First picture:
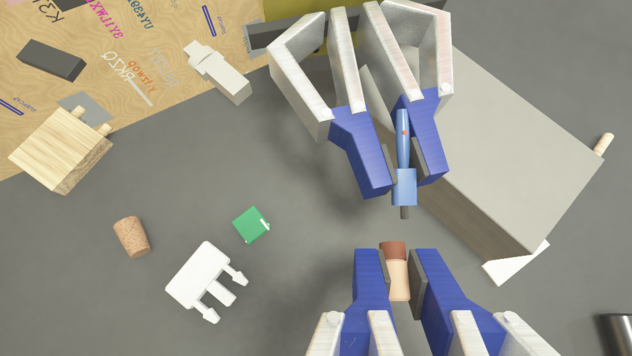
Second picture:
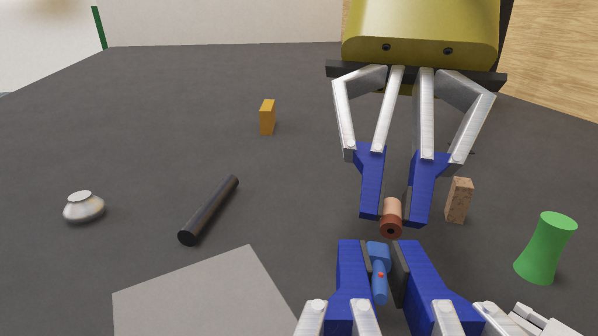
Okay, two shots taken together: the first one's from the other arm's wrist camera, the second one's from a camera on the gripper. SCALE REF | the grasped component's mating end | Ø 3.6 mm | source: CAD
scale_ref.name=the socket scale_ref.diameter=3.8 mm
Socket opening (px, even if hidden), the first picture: (391, 243)
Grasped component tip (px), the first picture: (404, 218)
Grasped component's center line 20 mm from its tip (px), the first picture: (403, 175)
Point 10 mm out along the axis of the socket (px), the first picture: (390, 221)
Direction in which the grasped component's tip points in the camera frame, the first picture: [0.02, 1.00, 0.01]
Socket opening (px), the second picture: (390, 231)
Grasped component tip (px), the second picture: (376, 243)
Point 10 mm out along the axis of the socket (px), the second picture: (390, 244)
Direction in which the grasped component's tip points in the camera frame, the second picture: [0.21, -0.16, 0.96]
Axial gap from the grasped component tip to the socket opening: 11.2 mm
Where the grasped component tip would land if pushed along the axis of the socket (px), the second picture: (377, 228)
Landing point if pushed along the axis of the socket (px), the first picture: (406, 243)
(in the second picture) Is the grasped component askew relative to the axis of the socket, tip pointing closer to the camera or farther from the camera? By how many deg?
21° farther
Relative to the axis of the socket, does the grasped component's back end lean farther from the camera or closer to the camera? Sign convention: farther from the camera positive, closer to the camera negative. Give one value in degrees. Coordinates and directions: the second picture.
-21
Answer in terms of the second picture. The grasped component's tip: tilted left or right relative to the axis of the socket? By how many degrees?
4° left
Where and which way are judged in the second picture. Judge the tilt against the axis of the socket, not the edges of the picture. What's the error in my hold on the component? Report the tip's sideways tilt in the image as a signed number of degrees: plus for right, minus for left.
-4°
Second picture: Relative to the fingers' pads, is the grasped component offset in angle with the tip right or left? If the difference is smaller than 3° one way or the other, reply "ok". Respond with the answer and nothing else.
Right
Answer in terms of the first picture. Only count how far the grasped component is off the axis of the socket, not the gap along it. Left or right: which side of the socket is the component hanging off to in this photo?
right
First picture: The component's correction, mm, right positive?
-6.5 mm
